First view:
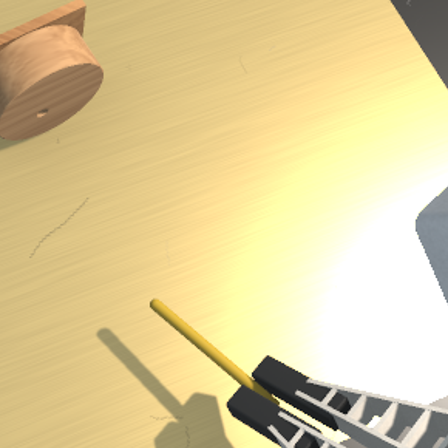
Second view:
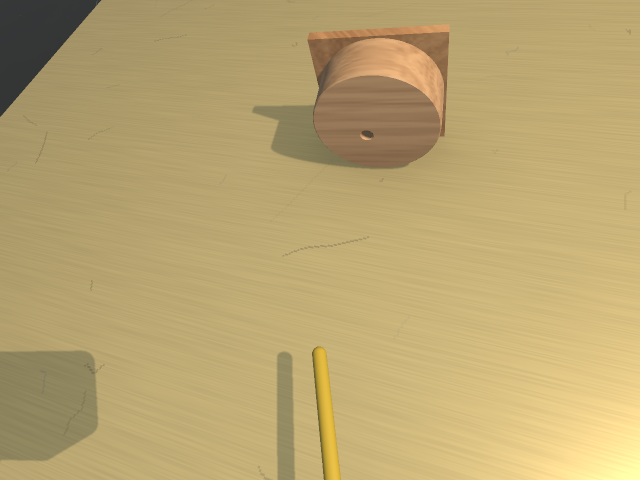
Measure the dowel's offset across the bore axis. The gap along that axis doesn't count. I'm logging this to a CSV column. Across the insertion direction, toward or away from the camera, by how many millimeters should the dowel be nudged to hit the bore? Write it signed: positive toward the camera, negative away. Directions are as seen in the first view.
-1.9
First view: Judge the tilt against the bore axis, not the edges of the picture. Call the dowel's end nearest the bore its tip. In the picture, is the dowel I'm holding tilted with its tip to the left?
Yes
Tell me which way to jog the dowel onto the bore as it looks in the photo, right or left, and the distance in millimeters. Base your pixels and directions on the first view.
Right, 2.7 millimeters
